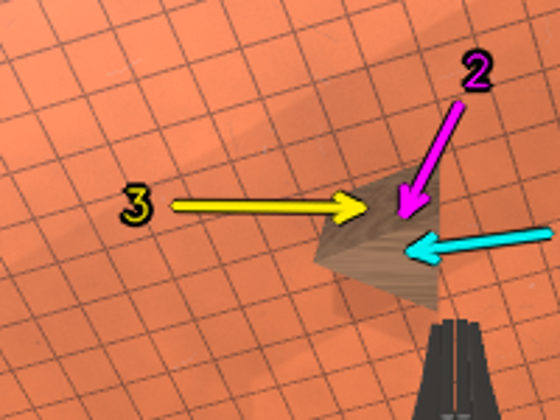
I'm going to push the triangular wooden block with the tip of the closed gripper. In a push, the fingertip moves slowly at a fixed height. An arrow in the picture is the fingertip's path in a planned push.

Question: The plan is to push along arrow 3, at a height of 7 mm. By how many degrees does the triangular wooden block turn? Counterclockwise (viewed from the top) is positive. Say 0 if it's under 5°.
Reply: 0
